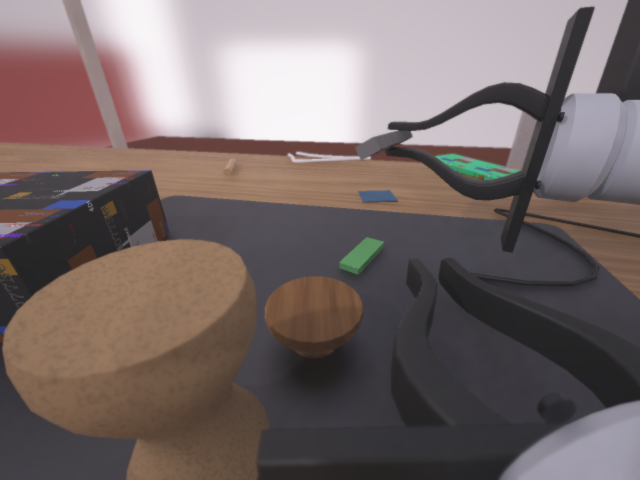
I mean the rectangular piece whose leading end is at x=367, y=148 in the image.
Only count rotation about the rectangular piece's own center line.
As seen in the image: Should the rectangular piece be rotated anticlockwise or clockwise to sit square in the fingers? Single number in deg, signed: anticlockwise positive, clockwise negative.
-31.3
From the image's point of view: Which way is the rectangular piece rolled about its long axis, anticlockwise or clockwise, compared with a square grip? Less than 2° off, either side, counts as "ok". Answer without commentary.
Anticlockwise
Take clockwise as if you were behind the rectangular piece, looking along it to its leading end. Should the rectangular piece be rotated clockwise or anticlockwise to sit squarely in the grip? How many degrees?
31.3° anticlockwise
